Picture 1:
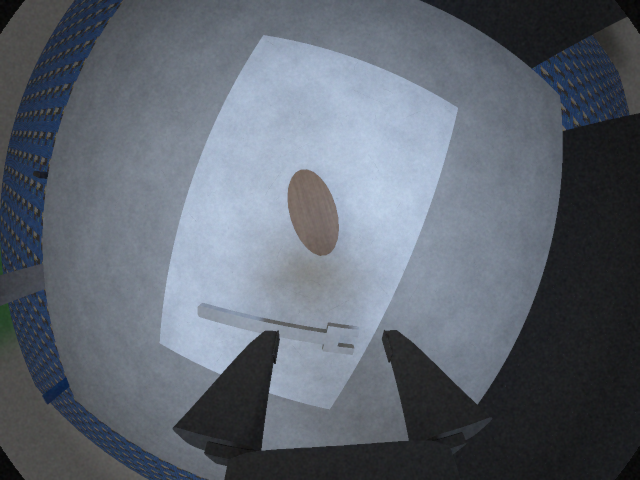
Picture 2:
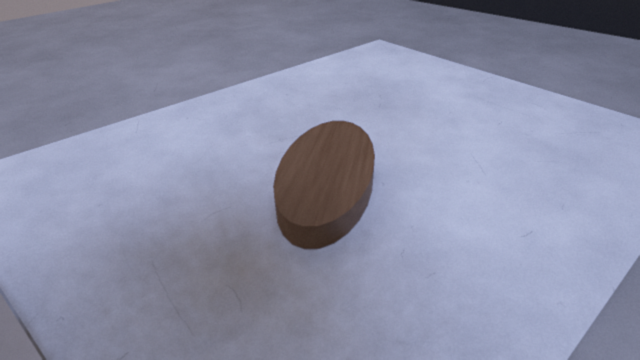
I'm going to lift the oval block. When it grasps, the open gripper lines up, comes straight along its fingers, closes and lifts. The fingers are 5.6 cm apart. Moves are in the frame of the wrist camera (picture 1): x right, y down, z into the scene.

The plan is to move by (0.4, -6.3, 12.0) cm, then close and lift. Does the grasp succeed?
No.

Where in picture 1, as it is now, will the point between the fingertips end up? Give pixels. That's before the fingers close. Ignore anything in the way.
(329, 228)

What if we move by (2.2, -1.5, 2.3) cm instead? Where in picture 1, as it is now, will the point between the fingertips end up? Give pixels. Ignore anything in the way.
(365, 298)

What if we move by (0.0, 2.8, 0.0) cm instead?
(331, 378)

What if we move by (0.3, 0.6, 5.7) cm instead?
(332, 314)

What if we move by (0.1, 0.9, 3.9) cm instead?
(329, 326)

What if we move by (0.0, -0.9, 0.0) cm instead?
(331, 320)

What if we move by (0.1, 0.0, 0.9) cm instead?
(333, 330)

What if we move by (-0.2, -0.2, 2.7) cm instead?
(326, 317)

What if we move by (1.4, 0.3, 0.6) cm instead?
(356, 335)
